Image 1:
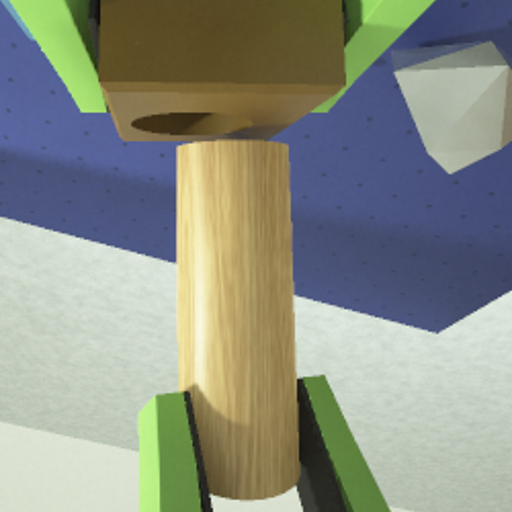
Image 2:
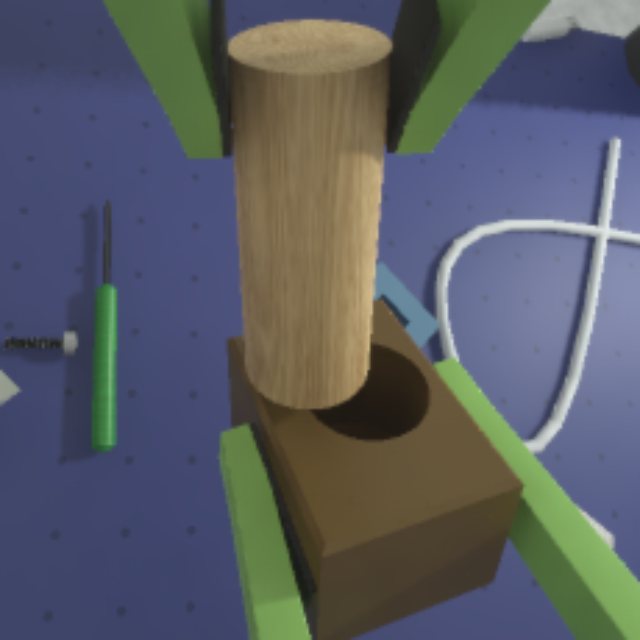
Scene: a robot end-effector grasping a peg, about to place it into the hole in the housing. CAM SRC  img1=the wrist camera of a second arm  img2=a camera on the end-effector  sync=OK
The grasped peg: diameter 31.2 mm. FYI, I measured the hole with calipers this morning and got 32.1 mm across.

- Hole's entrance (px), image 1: (191, 125)
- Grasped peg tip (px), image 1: (231, 147)
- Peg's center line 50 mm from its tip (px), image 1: (235, 331)
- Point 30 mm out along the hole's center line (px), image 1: (191, 240)
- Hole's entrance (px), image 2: (365, 387)
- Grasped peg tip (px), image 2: (306, 361)
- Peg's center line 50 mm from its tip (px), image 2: (307, 193)
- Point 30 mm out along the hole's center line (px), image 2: (373, 296)
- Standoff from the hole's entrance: 4.6 mm
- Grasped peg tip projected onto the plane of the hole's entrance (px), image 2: (306, 373)
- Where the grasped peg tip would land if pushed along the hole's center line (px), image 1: (231, 131)
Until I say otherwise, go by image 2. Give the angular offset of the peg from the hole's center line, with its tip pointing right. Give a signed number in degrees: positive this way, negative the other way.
1
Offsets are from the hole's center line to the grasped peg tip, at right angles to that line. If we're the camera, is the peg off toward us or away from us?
away from us
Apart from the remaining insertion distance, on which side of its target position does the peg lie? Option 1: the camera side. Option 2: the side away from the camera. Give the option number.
2
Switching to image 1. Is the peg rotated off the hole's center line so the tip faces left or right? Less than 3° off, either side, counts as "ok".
ok
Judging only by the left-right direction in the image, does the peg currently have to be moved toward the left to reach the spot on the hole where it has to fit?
Yes
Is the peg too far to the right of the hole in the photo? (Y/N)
Y
